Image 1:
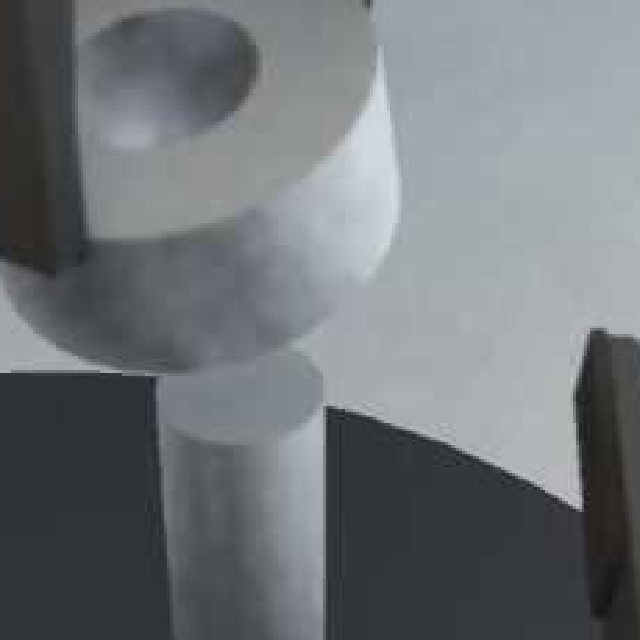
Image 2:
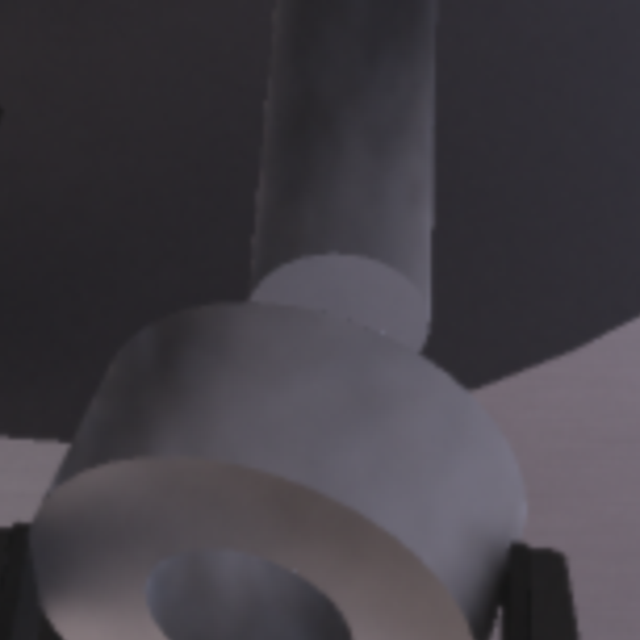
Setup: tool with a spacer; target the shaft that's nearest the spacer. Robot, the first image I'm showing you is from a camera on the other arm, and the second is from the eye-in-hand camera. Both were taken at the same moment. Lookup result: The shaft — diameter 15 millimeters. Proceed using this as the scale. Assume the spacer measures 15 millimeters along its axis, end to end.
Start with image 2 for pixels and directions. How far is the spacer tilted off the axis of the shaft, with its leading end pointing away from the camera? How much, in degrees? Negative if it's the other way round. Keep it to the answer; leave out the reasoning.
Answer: 0
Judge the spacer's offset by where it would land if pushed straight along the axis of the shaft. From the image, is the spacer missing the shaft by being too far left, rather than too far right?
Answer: Yes
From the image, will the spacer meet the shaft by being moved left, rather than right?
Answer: No
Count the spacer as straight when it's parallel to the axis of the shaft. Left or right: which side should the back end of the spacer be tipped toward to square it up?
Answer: Right
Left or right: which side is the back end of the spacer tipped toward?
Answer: Left
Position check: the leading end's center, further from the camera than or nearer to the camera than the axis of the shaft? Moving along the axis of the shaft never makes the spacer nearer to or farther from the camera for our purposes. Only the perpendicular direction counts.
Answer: nearer
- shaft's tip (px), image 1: [240, 389]
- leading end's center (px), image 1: [196, 216]
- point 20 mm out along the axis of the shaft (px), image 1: [233, 199]
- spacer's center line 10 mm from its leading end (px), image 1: [171, 127]
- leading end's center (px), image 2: [310, 467]
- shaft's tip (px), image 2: [338, 321]
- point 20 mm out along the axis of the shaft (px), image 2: [327, 510]
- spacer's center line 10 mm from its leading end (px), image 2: [270, 566]
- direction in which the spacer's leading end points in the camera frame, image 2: [0.27, -0.77, 0.57]
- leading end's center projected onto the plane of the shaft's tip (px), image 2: [321, 296]
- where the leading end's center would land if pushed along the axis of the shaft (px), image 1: [204, 386]
